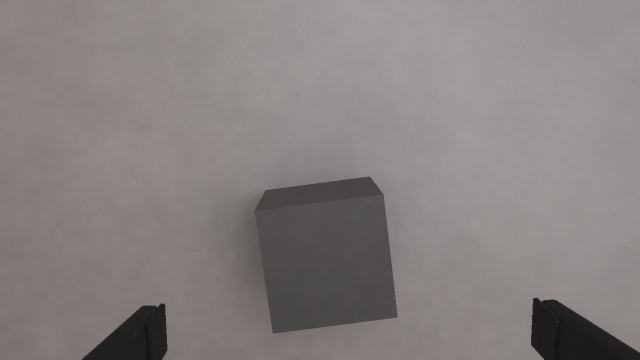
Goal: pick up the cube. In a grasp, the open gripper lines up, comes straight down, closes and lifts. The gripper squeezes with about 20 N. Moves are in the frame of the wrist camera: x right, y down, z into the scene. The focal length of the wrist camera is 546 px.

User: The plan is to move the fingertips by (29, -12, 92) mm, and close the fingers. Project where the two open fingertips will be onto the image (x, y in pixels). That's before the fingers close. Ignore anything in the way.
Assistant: (287, 246) and (516, 243)

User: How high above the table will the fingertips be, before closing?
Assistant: 27 mm

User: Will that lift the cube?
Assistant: No.

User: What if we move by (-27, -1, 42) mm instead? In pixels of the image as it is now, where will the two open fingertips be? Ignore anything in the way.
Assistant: (123, 291) and (411, 287)

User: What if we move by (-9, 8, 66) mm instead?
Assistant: (189, 303) and (445, 300)

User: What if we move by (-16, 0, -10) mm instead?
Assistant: (93, 337) and (485, 331)

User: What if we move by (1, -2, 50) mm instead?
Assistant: (206, 284) and (483, 280)

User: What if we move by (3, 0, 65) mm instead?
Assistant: (220, 283) and (477, 279)

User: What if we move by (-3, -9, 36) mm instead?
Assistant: (186, 274) and (482, 270)
